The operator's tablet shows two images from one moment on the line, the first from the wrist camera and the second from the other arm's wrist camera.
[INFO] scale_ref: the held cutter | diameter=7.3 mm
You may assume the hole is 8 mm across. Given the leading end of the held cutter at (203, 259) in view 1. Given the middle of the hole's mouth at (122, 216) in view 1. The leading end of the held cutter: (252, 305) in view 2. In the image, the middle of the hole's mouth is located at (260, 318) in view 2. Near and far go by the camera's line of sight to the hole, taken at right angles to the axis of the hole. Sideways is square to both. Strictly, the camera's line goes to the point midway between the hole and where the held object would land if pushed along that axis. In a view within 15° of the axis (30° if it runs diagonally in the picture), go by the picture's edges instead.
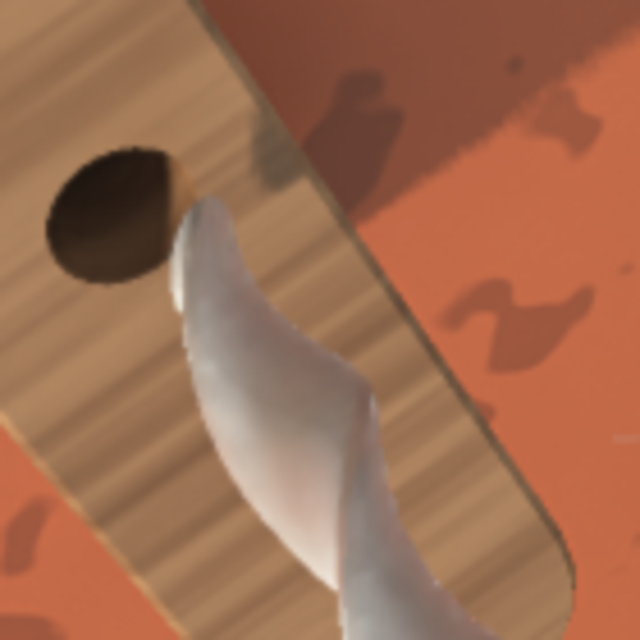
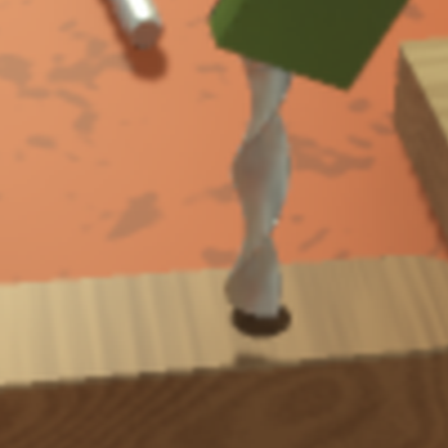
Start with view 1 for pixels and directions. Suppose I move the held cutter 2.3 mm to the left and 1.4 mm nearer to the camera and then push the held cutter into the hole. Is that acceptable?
Yes. It's already straight, so go ahead.
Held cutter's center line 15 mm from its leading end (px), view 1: (322, 467)
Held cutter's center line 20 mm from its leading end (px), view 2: (260, 176)
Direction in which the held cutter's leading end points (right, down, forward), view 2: [-0.08, 0.80, 0.60]
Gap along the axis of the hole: 4.1 mm
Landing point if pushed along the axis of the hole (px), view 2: (251, 329)
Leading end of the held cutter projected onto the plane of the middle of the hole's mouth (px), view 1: (172, 211)
